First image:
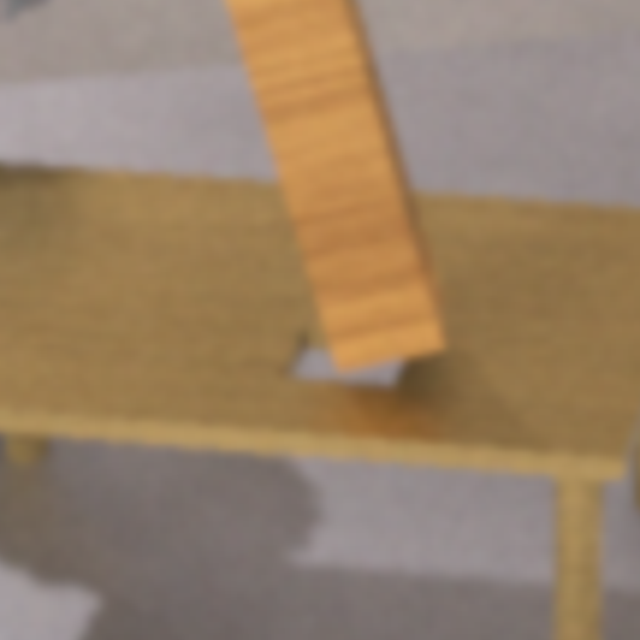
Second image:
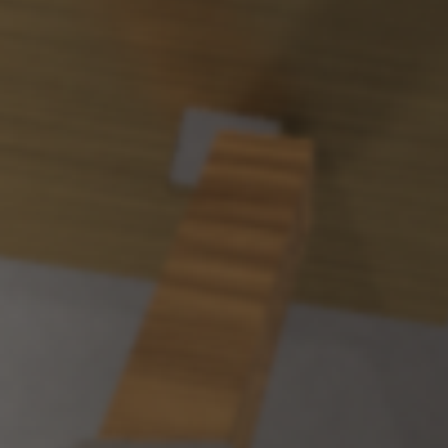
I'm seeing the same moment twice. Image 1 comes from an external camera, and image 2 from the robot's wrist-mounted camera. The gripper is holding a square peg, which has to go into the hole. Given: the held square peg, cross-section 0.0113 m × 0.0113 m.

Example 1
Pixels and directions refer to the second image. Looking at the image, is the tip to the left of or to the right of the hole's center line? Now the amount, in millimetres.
4 mm right

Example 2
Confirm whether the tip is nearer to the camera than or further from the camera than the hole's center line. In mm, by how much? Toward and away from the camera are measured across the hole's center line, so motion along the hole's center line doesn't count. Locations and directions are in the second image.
2 mm further

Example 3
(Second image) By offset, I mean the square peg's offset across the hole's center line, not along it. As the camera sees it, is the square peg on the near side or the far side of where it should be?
the far side

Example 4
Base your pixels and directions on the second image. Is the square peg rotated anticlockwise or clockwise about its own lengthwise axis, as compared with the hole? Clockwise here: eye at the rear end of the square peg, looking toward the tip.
Anticlockwise

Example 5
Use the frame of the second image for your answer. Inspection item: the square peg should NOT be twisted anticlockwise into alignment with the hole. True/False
True

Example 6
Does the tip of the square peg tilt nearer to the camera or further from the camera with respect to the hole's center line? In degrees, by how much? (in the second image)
3 degrees further

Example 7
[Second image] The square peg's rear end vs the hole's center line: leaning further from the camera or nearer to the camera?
Nearer
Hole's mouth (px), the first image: [348, 355]
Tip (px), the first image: [392, 337]
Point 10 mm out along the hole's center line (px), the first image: [346, 268]
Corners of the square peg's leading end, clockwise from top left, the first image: [341, 327], [445, 303], [444, 348], [338, 373]
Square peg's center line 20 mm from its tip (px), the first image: [341, 165]
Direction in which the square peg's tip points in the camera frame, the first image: [0.25, 0.90, 0.37]
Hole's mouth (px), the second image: [223, 158]
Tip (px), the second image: [264, 176]
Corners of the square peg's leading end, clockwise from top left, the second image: [218, 128], [314, 140], [310, 224], [216, 211]
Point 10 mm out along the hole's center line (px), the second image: [229, 204]
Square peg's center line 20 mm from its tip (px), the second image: [233, 271]
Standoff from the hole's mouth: 2 mm
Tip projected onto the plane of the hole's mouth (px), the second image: [262, 165]
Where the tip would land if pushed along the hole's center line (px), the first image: [392, 359]

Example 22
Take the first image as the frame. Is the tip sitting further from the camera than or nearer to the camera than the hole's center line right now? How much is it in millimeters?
1 mm nearer
